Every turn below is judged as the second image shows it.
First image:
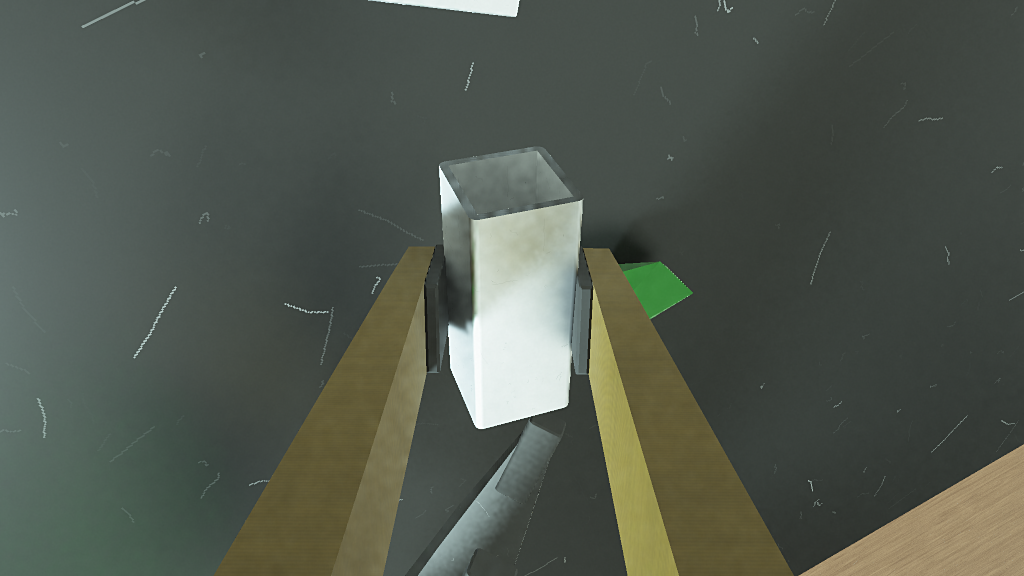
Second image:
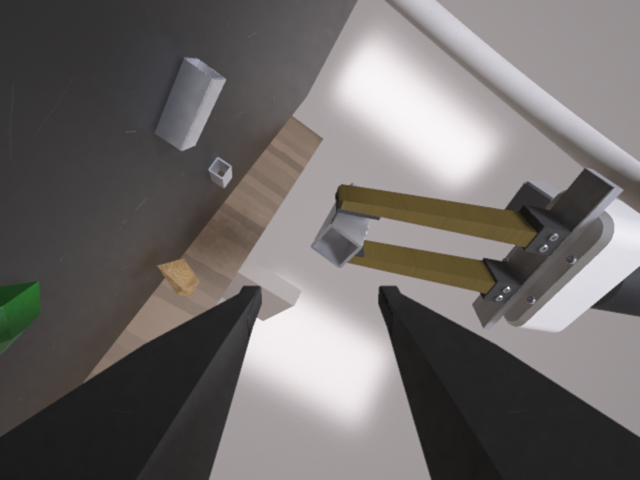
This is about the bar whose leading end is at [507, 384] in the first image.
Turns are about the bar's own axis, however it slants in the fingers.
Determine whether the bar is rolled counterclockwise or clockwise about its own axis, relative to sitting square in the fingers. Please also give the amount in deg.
20° clockwise
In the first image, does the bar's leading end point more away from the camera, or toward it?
away
